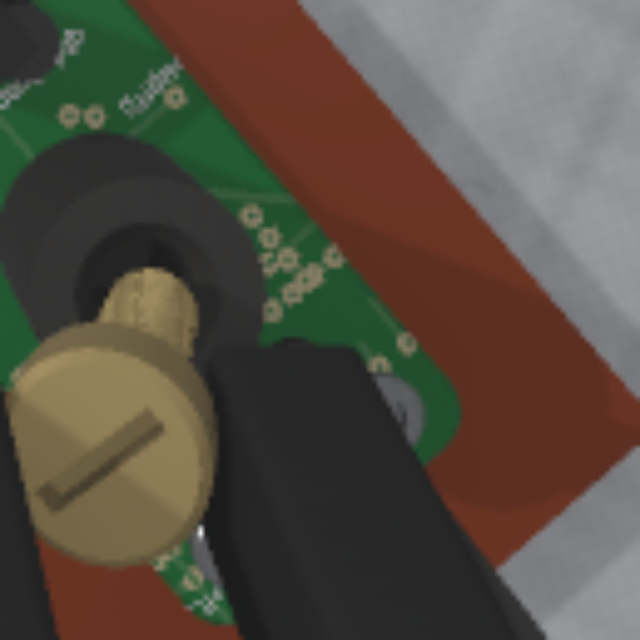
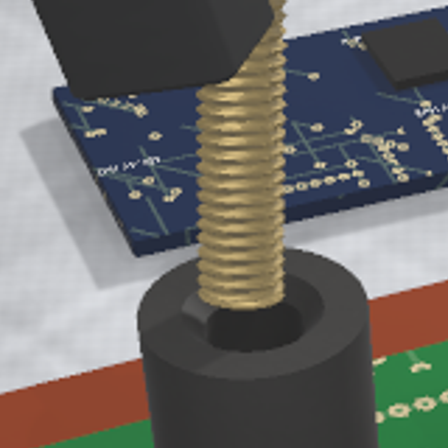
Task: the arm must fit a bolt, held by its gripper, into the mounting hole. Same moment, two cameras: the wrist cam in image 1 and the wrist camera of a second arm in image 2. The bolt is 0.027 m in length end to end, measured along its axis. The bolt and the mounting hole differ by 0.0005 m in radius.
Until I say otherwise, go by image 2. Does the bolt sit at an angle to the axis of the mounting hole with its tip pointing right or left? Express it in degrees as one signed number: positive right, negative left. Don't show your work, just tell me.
-6

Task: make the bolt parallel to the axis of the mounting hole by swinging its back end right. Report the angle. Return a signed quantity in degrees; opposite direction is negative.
-6

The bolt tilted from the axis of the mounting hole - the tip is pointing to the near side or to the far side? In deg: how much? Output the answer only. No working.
17 degrees to the near side

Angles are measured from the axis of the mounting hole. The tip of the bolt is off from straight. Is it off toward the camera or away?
toward
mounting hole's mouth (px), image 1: [148, 296]
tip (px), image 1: [152, 311]
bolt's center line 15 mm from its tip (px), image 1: [126, 387]
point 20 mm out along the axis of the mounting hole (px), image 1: [224, 394]
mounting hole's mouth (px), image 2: [252, 310]
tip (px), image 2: [240, 297]
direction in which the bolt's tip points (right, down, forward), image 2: [-0.05, 0.89, 0.45]
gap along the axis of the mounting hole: 0.0010 m
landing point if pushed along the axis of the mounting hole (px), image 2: [242, 309]
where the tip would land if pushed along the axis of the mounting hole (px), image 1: [149, 307]
